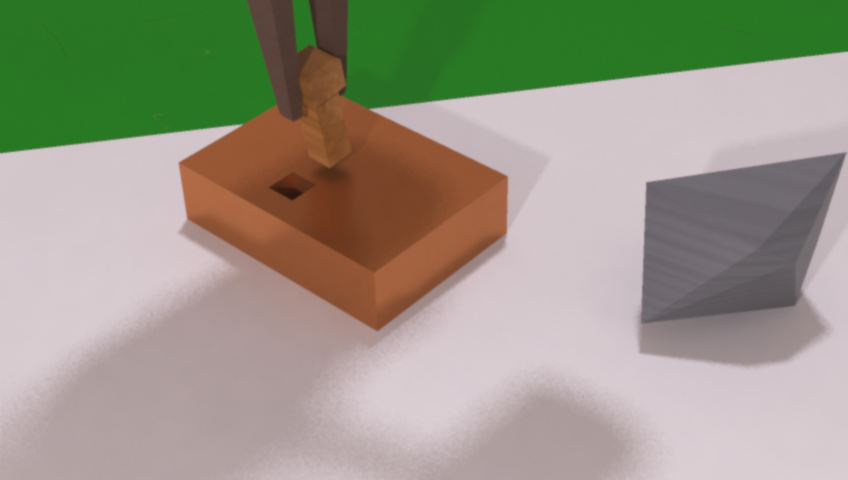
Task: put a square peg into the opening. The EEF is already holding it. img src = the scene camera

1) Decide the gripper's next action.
Tilt the square peg's top 7 deg right and 6 deg away from the camera, pivoting on its tip. Roll it 3 deg counterclockwise, as seen from its top. Shift the square peg 12.4 mm left and 10.2 mm towards the camera. Then slide it straight in.
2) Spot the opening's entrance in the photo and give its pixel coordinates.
(292, 186)
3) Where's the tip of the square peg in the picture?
(330, 154)
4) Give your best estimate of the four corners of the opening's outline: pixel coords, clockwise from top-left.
(268, 187), (292, 172), (316, 184), (292, 200)
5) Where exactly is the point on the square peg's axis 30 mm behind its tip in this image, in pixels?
(312, 78)
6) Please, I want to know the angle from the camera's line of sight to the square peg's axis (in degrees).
50 deg
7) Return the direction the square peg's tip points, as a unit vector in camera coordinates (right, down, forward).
[0.13, 0.70, 0.70]
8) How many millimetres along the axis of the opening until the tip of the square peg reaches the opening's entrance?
3.7 mm
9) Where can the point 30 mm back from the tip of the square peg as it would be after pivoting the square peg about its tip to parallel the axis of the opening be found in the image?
(324, 71)
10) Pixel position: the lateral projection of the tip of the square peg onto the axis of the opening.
(291, 176)
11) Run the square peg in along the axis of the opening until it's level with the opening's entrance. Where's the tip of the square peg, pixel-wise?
(331, 163)
